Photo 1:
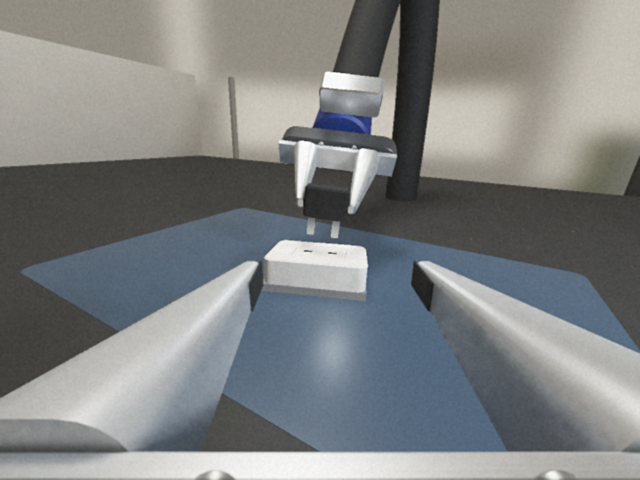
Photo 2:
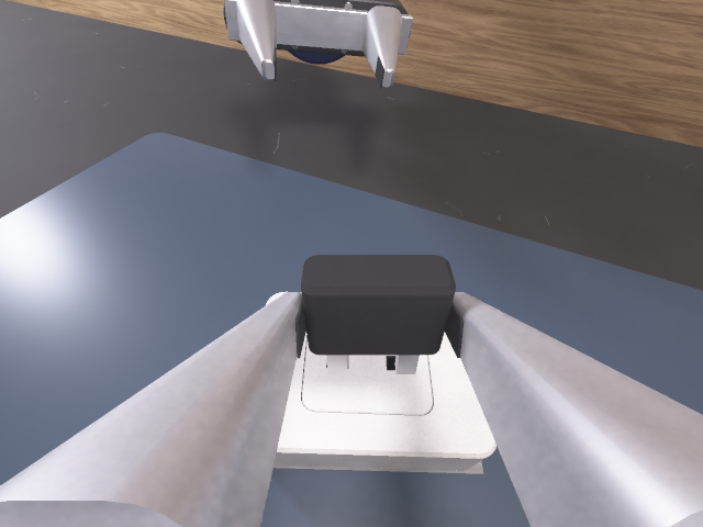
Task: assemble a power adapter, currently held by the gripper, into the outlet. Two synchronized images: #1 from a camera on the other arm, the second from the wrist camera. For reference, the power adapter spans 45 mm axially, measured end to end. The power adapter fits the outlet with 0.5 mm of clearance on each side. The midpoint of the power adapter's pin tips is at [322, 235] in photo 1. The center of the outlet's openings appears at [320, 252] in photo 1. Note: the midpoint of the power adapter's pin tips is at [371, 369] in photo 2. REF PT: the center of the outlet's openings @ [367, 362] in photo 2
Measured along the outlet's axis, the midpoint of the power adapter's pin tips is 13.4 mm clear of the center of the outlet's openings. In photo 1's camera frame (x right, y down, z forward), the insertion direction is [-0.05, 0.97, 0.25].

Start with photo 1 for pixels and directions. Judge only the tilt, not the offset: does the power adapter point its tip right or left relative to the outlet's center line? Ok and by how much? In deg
left, 3°
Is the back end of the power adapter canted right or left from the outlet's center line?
right
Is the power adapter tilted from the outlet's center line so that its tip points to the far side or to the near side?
far side
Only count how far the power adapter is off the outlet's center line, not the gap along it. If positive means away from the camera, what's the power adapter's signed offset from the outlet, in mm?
+9 mm
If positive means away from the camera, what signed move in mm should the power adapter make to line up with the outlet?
-9 mm
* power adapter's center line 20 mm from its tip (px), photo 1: [324, 214]
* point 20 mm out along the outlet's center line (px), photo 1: [321, 230]
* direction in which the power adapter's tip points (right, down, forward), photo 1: [-0.10, 0.91, 0.41]
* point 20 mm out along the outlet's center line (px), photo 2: [373, 336]
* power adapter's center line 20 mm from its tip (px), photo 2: [373, 332]
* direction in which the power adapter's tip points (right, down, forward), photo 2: [0.00, 0.74, 0.67]
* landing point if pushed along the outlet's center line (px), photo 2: [367, 384]
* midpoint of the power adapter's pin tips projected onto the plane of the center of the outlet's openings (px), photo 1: [321, 249]
